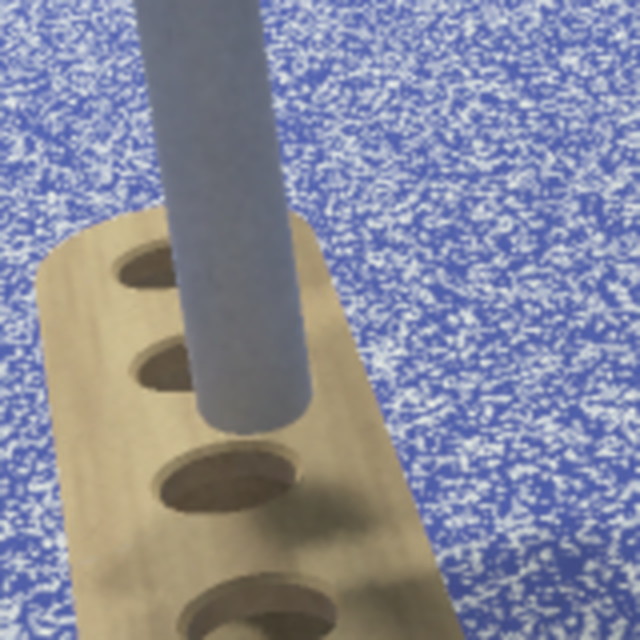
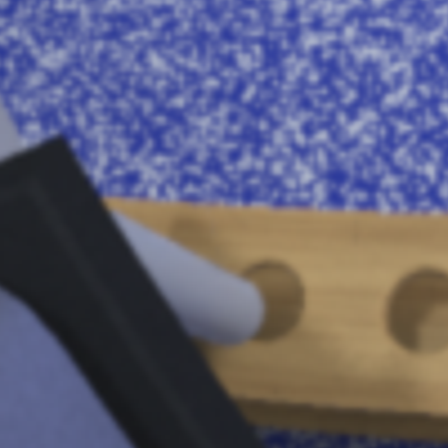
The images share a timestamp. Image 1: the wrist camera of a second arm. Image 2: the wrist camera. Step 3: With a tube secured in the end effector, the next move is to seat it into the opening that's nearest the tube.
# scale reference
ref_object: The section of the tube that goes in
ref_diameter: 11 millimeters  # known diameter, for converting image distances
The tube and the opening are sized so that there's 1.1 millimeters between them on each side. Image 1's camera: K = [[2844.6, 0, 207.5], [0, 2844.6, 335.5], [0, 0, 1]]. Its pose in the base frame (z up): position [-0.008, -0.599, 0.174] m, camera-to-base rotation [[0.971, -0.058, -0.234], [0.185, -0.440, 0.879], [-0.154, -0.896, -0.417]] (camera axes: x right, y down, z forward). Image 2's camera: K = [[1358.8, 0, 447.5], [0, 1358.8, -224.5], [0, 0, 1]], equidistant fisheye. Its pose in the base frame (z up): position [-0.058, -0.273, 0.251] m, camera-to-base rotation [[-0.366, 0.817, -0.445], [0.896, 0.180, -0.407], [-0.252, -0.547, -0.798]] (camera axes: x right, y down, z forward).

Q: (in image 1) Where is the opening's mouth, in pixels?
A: (226,476)
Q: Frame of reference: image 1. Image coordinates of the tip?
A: (256,408)
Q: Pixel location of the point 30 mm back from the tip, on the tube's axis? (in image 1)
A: (212,113)
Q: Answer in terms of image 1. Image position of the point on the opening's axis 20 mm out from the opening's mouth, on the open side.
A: (193,285)
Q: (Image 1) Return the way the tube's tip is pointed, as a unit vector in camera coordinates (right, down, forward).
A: [0.14, 0.88, 0.45]
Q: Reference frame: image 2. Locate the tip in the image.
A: (233,313)
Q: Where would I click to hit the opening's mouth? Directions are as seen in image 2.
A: (261,300)
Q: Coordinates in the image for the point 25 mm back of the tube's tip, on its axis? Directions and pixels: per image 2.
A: (157,277)
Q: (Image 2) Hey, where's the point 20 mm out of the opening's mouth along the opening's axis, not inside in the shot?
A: (211,271)
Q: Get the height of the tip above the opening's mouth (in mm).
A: 7.1 mm
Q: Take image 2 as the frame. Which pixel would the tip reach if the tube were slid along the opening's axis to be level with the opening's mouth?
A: (250,322)
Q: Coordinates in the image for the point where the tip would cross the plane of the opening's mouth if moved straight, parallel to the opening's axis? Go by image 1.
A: (267,475)
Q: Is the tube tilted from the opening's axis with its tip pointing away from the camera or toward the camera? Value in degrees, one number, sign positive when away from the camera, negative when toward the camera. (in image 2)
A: -1.6
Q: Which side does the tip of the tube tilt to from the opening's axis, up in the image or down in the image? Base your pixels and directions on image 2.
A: up
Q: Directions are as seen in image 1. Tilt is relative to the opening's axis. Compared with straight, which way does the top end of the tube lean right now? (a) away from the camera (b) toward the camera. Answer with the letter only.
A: b
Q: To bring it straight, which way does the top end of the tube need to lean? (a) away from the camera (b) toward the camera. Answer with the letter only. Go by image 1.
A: a
